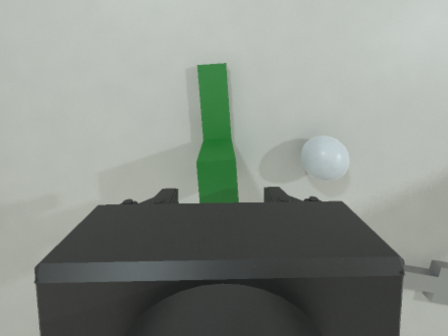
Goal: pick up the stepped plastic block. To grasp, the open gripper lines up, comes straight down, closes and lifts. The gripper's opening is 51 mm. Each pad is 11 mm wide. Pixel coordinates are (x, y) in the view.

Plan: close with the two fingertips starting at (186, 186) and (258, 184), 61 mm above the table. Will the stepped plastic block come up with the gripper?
Yes.
